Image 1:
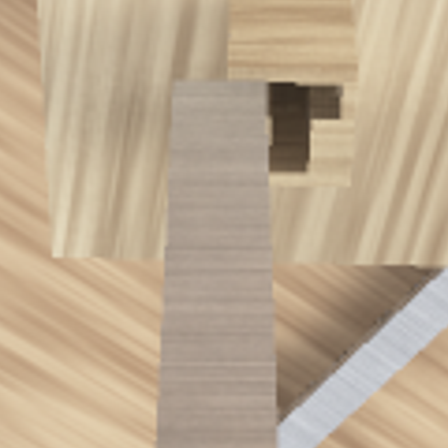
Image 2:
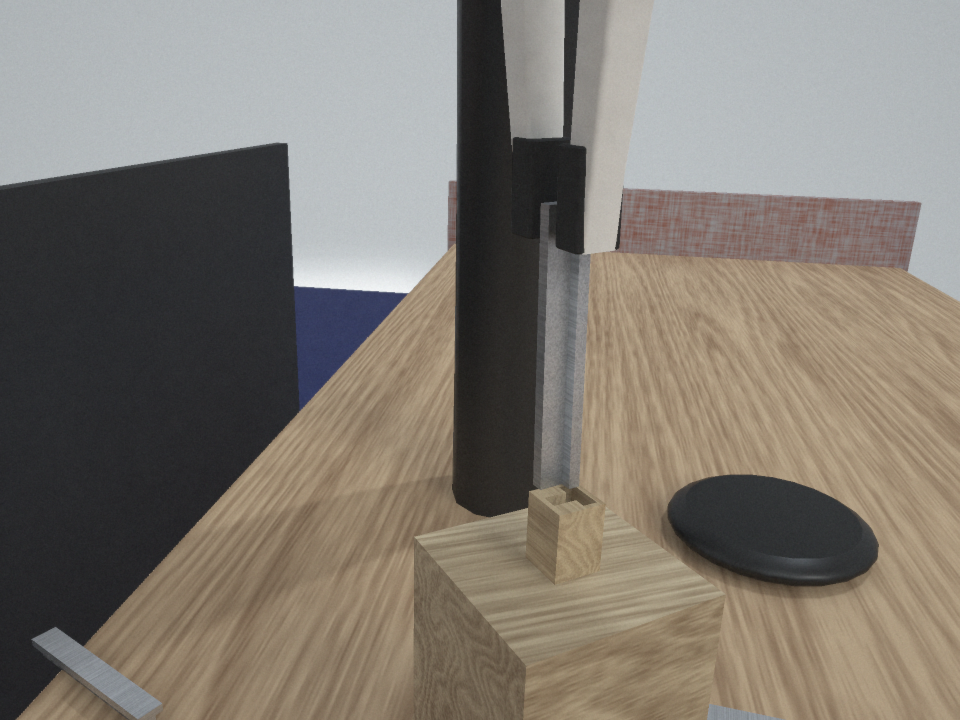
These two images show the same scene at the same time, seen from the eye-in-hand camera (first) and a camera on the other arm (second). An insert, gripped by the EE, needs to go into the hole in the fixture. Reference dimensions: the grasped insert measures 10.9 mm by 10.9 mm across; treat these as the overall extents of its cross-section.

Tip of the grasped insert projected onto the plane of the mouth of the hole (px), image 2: (552, 483)
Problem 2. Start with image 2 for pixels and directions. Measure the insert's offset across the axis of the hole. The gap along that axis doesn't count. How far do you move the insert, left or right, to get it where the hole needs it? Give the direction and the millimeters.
4.3 mm right
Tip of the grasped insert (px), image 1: (219, 122)
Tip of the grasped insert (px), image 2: (552, 482)
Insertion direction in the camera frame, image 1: [0.00, -0.66, 0.75]
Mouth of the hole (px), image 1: (290, 129)
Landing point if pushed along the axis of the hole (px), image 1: (219, 120)
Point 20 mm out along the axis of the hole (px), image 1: (294, 215)
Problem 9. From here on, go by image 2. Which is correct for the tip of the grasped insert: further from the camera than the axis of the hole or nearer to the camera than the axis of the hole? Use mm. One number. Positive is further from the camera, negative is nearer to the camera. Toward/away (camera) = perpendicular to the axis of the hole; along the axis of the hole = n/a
+7.4
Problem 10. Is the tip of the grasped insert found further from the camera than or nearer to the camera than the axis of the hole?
Further
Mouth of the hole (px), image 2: (566, 497)
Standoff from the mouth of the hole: 0.4 mm
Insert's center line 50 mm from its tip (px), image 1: (217, 382)
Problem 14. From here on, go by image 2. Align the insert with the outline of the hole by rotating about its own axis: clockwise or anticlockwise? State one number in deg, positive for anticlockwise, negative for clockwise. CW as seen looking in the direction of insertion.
-1
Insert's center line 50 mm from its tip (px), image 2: (558, 316)
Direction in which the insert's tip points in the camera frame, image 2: [0.00, 0.94, 0.34]
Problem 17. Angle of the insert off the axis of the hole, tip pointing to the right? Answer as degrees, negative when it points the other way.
+1
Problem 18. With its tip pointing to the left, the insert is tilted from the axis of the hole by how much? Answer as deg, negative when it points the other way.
-1
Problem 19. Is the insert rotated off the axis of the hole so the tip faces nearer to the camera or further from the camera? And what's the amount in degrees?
Further, 2 degrees
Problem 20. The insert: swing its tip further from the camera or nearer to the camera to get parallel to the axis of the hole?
Nearer
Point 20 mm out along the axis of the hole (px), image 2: (571, 431)
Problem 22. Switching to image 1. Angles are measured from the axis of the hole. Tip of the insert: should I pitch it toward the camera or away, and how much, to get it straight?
Away, 2°
